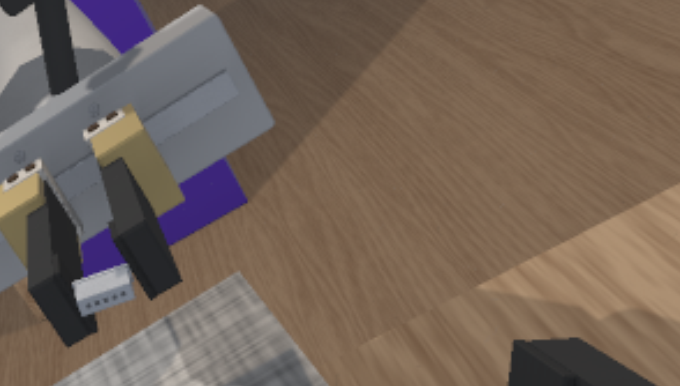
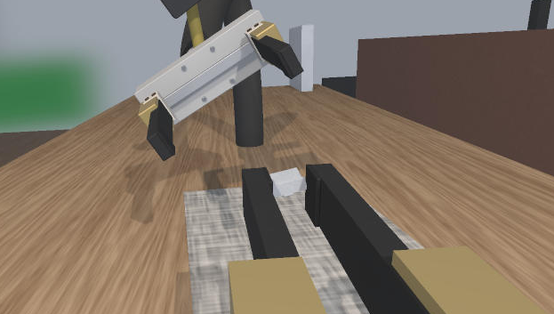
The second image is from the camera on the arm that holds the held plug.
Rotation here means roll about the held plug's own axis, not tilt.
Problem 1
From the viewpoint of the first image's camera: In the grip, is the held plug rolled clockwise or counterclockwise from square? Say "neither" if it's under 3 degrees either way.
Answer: Clockwise
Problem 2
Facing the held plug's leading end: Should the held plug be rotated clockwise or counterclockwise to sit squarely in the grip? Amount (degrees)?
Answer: Counterclockwise, 12 degrees
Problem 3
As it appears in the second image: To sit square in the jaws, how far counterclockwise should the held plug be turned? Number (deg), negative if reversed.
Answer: -12
